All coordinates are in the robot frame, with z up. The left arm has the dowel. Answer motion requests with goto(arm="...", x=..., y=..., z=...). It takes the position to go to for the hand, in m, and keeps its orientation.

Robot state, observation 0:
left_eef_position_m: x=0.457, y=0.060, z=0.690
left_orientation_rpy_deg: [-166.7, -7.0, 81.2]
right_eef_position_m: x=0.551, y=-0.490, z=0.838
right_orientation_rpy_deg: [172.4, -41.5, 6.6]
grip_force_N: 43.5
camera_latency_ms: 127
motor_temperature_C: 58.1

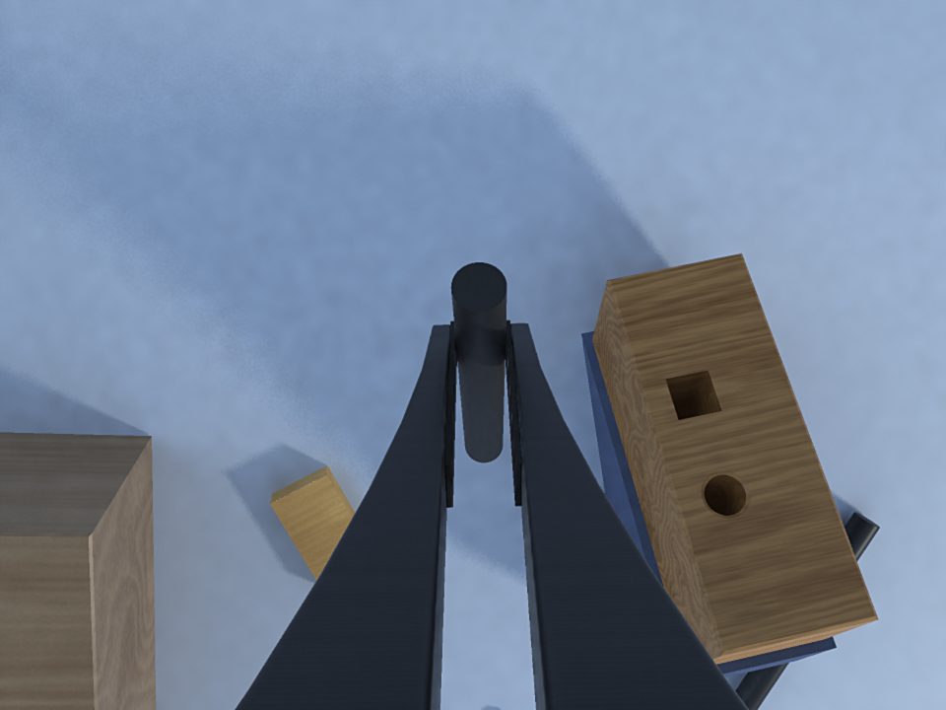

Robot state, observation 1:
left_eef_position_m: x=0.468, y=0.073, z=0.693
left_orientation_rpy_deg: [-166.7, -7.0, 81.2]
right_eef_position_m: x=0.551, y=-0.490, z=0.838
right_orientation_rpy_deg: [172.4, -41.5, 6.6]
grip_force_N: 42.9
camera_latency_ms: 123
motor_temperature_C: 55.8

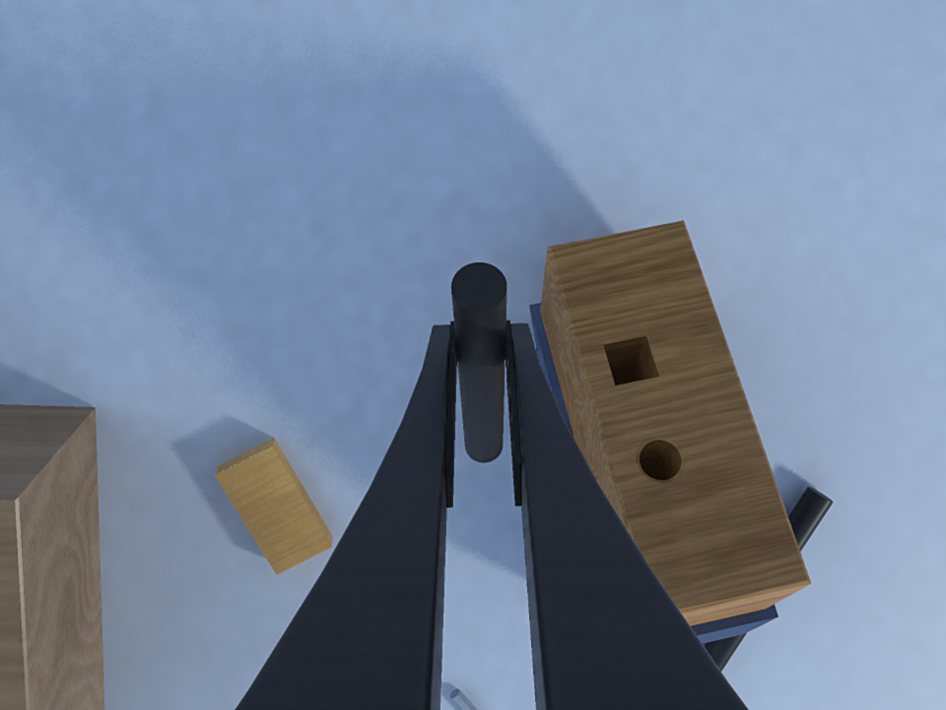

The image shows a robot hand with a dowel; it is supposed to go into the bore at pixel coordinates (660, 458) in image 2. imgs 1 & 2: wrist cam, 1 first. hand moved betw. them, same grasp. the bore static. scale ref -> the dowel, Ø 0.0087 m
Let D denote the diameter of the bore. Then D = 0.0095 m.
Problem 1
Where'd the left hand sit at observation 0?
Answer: x=0.457, y=0.060, z=0.690
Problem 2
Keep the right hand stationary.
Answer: goto(arm="right", x=0.551, y=-0.490, z=0.838)
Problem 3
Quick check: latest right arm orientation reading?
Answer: [172.4, -41.5, 6.6]
